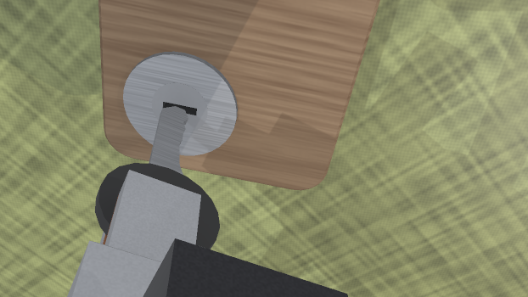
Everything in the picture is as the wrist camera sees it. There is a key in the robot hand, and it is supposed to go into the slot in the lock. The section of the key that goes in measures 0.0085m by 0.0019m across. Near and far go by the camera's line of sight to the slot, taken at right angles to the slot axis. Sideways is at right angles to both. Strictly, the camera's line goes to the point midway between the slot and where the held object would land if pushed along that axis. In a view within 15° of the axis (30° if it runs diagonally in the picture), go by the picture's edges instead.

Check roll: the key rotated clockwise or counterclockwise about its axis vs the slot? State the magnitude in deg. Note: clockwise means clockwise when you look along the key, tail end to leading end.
clockwise, 17 degrees

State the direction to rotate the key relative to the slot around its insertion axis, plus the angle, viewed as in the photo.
counterclockwise, 17°

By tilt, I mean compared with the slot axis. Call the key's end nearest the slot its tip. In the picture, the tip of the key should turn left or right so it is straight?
right

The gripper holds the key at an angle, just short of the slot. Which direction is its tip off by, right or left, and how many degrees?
Left, 7 degrees

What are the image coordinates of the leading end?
(178, 110)

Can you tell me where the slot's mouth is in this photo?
(179, 108)

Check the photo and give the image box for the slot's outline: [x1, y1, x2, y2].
[162, 101, 197, 115]

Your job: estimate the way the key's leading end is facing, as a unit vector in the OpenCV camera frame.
[-0.01, -0.69, 0.73]

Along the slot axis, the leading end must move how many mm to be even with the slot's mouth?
1.3 mm

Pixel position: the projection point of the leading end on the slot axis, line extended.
(178, 111)

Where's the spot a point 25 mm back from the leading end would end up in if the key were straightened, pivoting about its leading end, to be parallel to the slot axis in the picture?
(153, 169)

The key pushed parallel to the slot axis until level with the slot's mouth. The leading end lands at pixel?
(180, 108)
